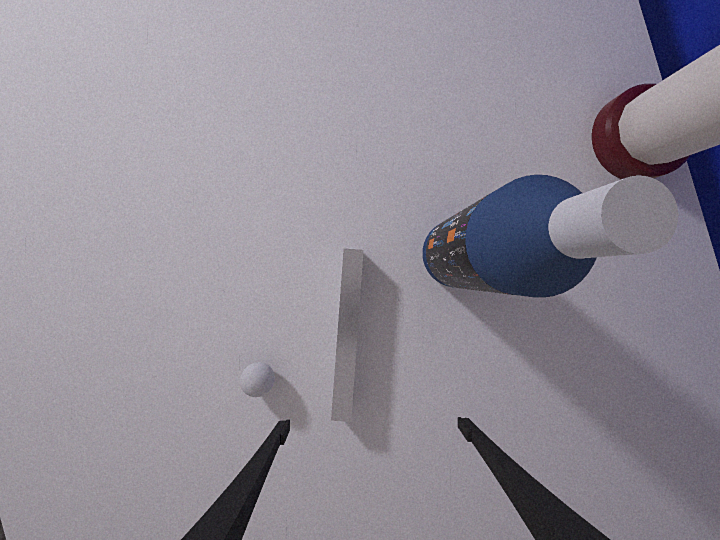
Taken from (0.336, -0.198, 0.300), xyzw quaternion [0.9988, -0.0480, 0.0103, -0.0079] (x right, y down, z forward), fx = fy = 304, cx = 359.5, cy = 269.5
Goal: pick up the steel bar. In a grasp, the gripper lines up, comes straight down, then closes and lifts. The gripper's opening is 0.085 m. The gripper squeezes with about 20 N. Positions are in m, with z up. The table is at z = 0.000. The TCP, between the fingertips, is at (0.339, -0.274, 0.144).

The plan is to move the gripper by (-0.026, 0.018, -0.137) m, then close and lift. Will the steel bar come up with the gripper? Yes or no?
Yes

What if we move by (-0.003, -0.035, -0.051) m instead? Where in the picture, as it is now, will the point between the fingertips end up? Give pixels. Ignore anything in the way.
(369, 438)

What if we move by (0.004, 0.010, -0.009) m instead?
(379, 395)
